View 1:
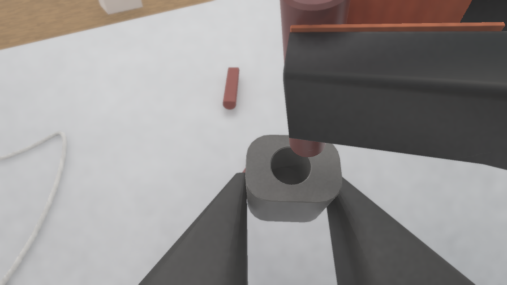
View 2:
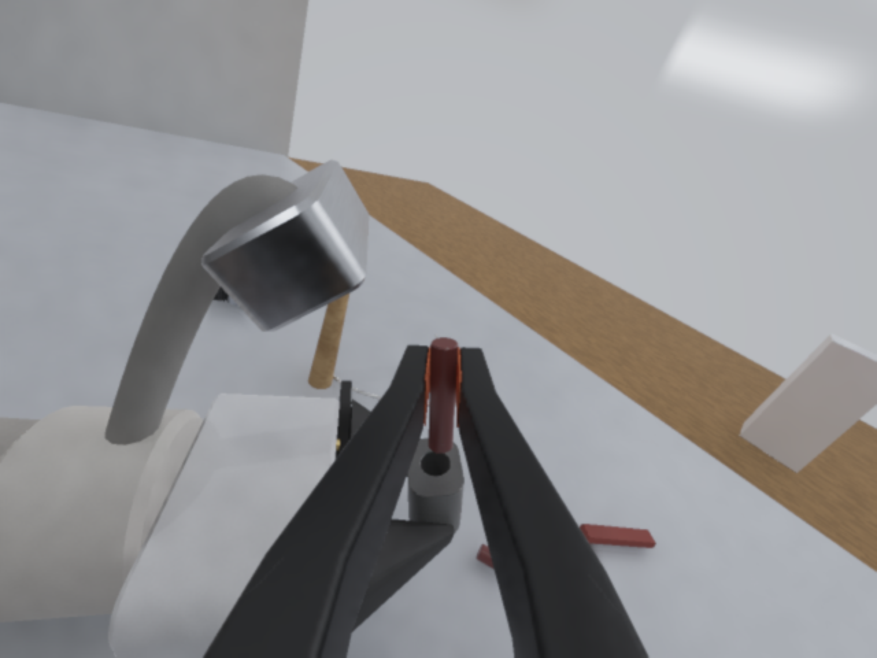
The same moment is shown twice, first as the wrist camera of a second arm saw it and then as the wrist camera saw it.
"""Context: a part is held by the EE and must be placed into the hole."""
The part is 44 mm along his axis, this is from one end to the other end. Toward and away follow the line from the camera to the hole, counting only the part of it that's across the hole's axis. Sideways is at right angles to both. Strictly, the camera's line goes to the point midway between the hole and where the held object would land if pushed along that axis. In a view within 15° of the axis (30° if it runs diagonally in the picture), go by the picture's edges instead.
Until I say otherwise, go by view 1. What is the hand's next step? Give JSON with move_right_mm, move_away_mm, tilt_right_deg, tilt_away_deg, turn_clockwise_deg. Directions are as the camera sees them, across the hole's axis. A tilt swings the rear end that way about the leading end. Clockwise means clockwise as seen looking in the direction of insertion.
{"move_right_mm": -2.3, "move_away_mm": -2.2, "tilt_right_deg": 8, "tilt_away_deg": 2, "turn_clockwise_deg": 0}
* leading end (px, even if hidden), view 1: (307, 141)
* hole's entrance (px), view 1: (290, 165)
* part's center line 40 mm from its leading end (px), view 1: (313, 10)
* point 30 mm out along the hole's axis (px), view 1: (307, 111)
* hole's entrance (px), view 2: (435, 462)
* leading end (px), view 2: (440, 445)
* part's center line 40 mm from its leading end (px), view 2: (444, 353)
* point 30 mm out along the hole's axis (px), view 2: (437, 408)
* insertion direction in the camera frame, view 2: [-0.03, 0.86, 0.52]
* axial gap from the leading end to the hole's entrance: 13 mm
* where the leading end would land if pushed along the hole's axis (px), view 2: (439, 468)
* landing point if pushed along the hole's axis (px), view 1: (300, 161)
